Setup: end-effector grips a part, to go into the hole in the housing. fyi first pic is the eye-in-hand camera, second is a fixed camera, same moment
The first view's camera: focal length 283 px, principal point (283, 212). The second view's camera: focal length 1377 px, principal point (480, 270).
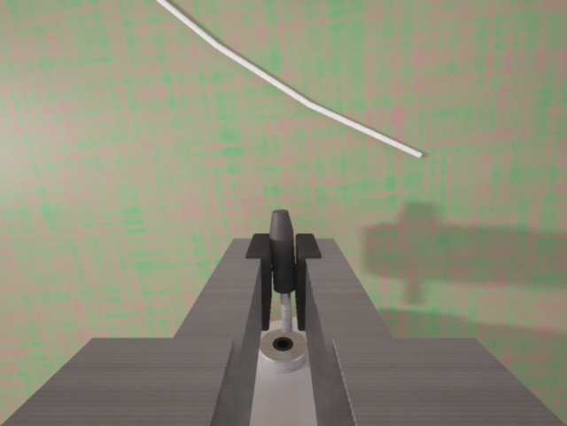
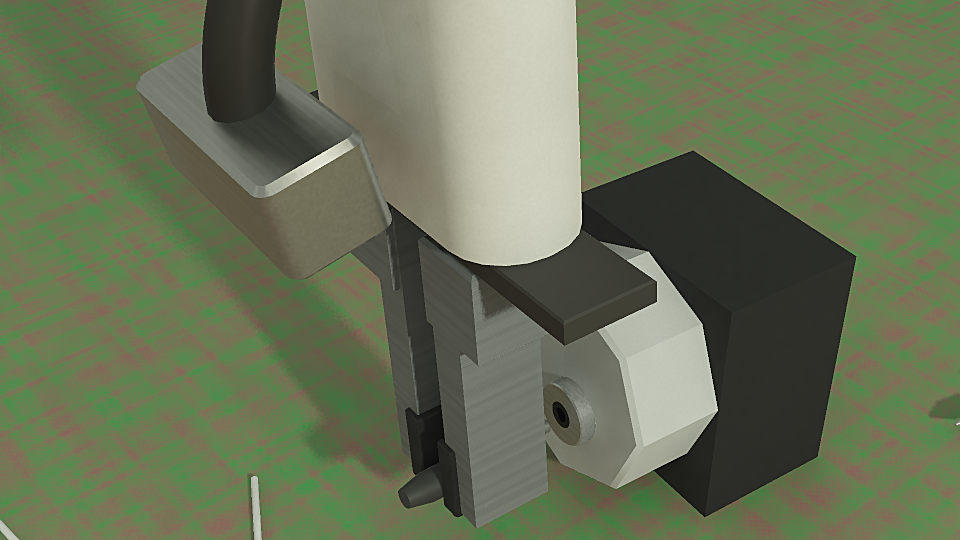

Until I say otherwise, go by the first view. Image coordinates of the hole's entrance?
(282, 343)
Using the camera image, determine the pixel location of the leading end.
(287, 331)
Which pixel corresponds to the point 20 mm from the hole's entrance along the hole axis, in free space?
(282, 294)
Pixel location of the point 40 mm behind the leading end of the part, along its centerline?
(281, 229)
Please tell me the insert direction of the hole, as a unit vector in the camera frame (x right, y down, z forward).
[0.00, 0.97, 0.24]
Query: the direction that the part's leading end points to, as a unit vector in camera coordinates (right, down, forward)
[0.06, 0.97, 0.24]
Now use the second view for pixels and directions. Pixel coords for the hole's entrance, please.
(560, 414)
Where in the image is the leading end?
(547, 424)
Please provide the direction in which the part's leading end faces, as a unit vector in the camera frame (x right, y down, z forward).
[0.80, -0.35, 0.49]
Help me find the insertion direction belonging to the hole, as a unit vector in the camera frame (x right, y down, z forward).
[0.83, -0.33, 0.45]
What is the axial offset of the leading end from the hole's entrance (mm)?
3 mm
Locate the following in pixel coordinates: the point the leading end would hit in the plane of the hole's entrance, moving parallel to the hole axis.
(556, 420)
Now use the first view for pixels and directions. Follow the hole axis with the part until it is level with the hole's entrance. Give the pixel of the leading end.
(287, 338)
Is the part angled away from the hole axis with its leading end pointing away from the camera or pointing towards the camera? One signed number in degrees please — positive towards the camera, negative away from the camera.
0
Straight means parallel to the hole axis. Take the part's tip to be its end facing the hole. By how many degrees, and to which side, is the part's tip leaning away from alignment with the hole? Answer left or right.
3 degrees, right
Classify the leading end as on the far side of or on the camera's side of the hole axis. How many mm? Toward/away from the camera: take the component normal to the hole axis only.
far side, 3 mm
